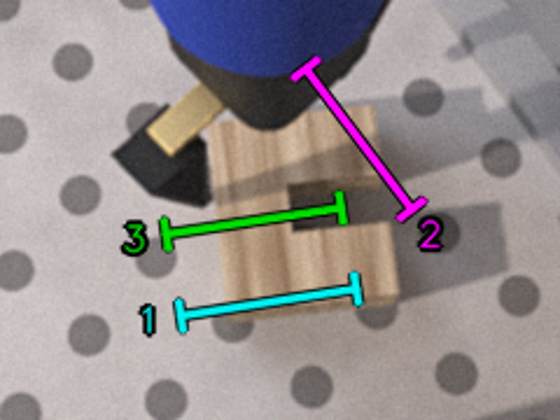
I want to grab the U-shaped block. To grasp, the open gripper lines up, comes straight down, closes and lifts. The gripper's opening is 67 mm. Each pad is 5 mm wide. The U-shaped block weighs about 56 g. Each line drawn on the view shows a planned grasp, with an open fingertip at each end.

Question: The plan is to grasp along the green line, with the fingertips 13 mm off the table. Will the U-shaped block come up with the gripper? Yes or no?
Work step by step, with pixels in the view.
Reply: Open fingertips: (166, 234) and (341, 207)
Way in: clear.
The fingers overlap it by 11 mm from their tips.
Width at the pads: 26 mm
Once gripped, the pads press on it head-on.
Weight: about 56 g
Center of mass: (295, 214), 15 mm horizontally from the middle of where it's gripped
The pads can hold that.
Answer: Yes
